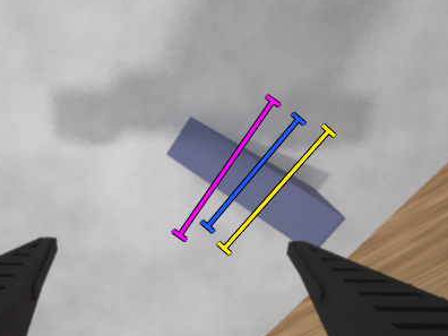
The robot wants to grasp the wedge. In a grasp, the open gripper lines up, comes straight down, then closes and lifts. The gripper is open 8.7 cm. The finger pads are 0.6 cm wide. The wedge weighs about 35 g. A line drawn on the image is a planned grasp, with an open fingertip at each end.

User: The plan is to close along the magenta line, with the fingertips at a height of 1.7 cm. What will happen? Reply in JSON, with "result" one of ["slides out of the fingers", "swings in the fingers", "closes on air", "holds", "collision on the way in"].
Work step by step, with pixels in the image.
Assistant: Open fingertips: [179, 235] and [272, 100]
Way in: clear.
Between the pads: nothing. They close 0.4 cm short of it.
Answer: {"result": "closes on air"}
